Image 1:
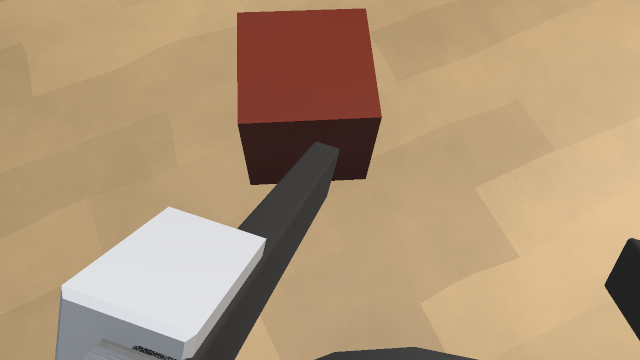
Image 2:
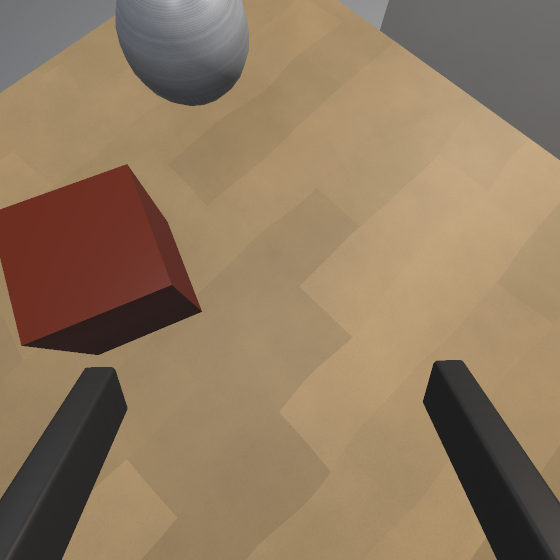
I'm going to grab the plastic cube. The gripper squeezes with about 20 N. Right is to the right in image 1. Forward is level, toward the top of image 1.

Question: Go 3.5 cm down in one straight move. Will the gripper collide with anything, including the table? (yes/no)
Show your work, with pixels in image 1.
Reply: Path of the gripper's tip: (470, 217) to (443, 249)
Height above the table: 6.9 cm to 3.4 cm
Nothing is in the way.
Answer: no
